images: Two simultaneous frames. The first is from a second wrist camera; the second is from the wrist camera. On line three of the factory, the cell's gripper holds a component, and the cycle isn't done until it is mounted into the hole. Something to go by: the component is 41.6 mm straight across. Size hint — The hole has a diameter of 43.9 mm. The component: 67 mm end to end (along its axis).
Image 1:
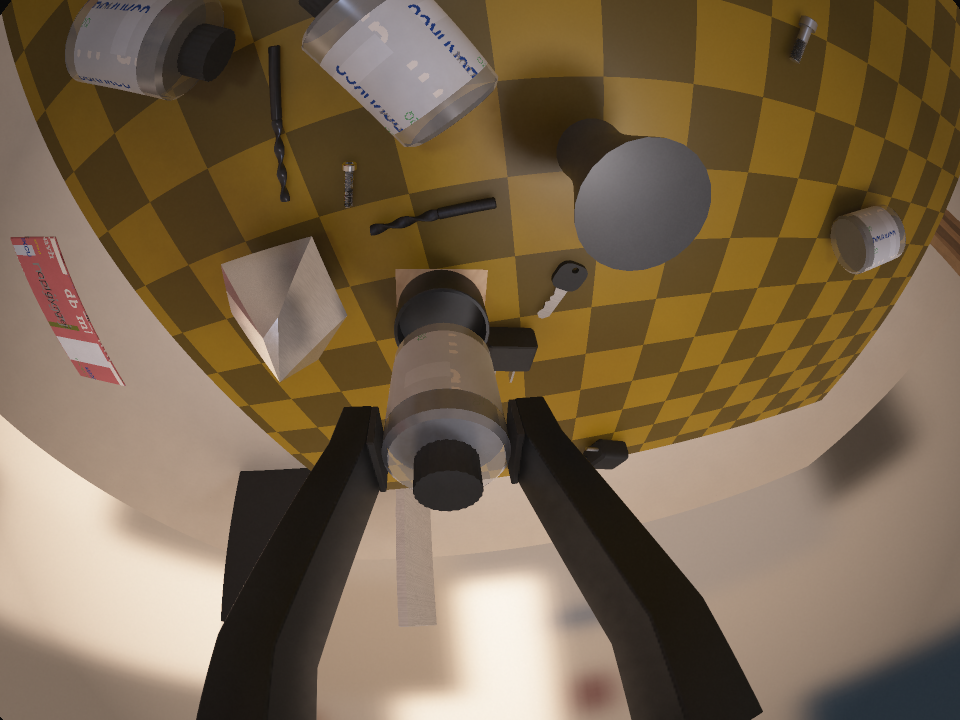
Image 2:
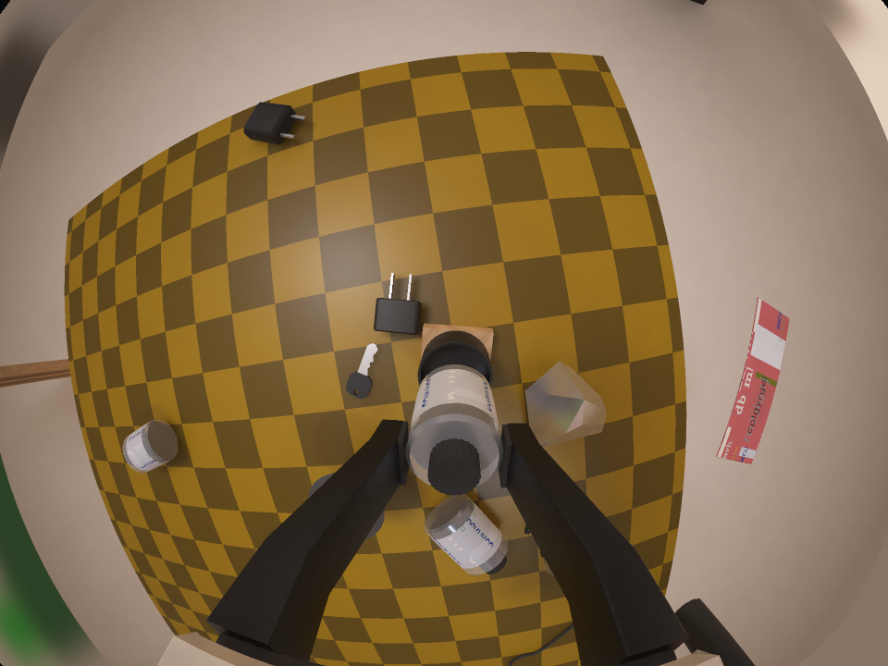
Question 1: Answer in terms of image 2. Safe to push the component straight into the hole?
Yes. It's lined up and straight, so slide it straight in.
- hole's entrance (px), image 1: x=441, y=332
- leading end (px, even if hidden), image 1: x=442, y=363
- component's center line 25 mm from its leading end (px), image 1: x=444, y=400
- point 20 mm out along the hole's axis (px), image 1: x=443, y=355
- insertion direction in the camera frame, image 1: [-0.12, -0.58, 0.81]
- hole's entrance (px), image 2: x=455, y=377
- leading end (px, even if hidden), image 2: x=454, y=397
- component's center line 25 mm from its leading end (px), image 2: x=454, y=420
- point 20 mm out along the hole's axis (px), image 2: x=454, y=391
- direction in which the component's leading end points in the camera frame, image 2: [0.03, -0.31, 0.95]
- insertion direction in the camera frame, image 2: [0.04, -0.30, 0.95]
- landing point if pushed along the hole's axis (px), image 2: x=455, y=377
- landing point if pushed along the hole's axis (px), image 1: x=441, y=332
